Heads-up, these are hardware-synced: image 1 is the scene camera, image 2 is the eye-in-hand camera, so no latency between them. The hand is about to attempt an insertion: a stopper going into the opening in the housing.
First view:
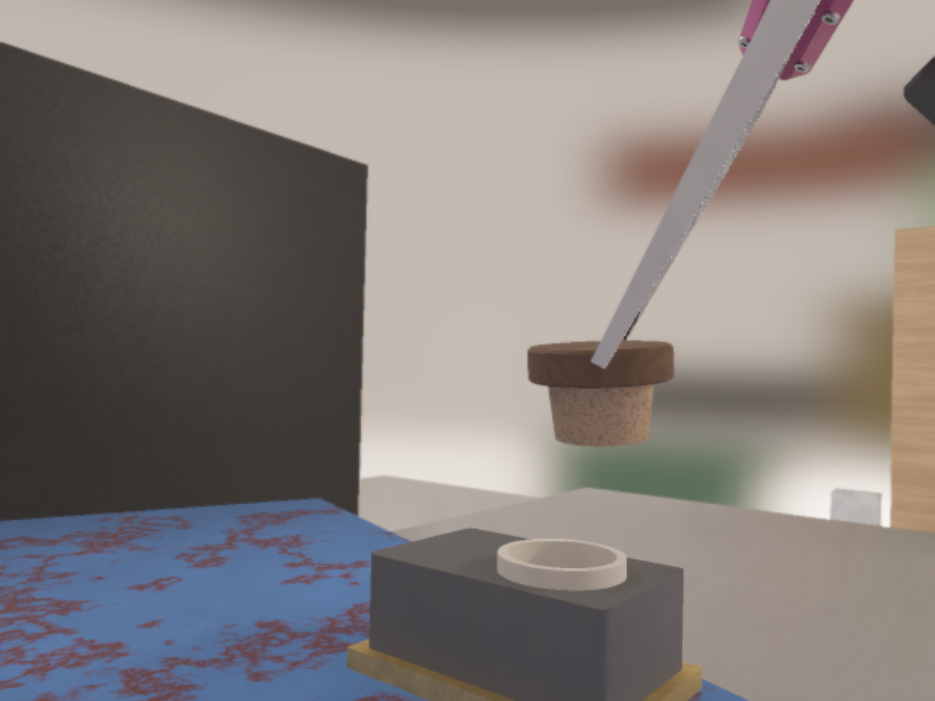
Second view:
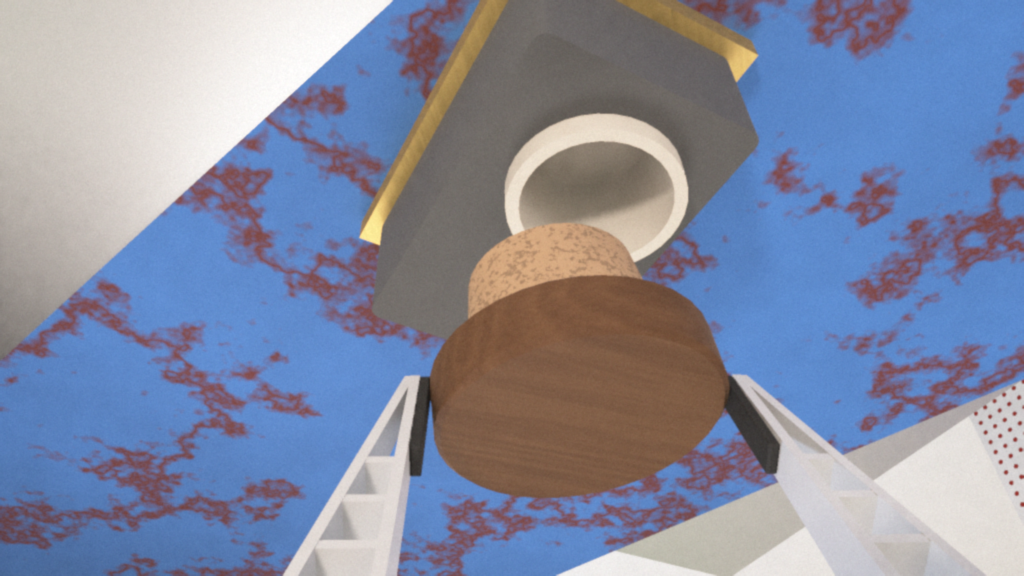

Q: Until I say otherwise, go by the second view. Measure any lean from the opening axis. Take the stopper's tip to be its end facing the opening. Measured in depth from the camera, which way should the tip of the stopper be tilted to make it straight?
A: Away from the camera
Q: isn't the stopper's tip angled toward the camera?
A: yes
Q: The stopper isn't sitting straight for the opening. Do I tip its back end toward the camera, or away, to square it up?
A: Toward
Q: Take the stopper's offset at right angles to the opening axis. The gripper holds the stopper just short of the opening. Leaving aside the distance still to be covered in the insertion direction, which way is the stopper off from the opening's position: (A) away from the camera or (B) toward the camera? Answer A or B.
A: B
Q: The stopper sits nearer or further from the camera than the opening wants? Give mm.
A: Nearer, 13.3 mm.
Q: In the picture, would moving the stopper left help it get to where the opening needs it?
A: No
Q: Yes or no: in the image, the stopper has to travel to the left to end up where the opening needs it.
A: No
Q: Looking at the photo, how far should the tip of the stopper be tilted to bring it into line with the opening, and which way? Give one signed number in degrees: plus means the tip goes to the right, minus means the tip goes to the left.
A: 6°
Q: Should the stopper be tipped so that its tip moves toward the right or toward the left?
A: Its tip should move toward the right.
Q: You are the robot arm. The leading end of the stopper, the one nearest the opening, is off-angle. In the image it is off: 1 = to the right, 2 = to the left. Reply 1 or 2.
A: 2
